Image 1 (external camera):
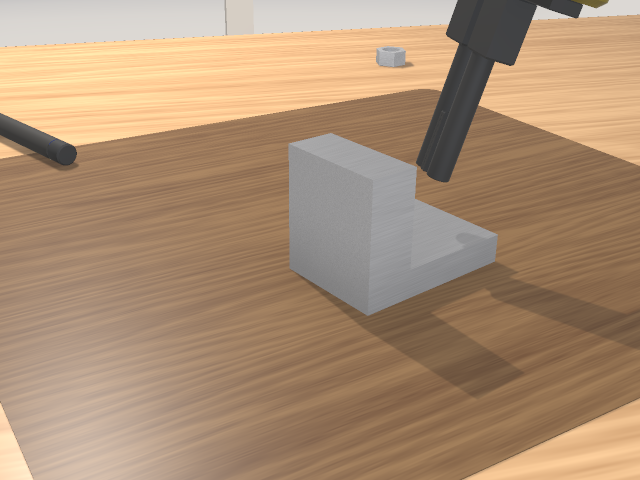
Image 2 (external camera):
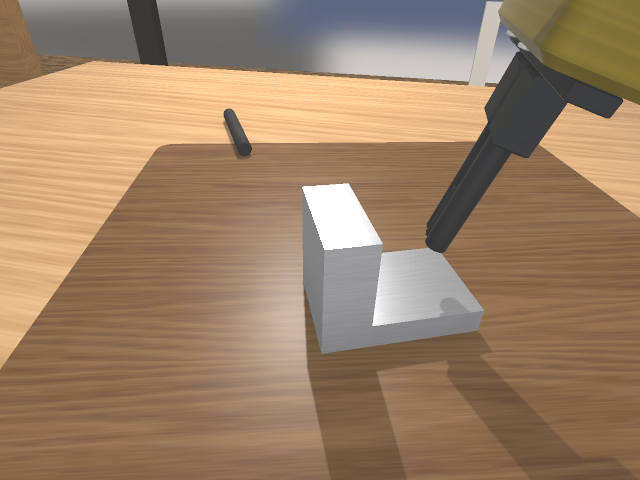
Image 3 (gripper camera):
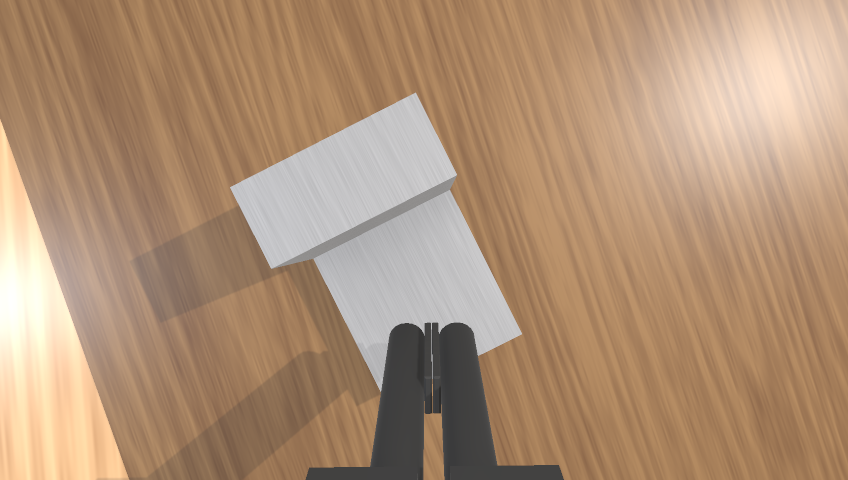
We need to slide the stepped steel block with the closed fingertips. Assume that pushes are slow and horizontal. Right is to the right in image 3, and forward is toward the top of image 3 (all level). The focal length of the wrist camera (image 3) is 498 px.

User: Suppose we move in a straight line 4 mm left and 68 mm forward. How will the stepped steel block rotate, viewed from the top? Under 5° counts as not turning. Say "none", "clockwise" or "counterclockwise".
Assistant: counterclockwise
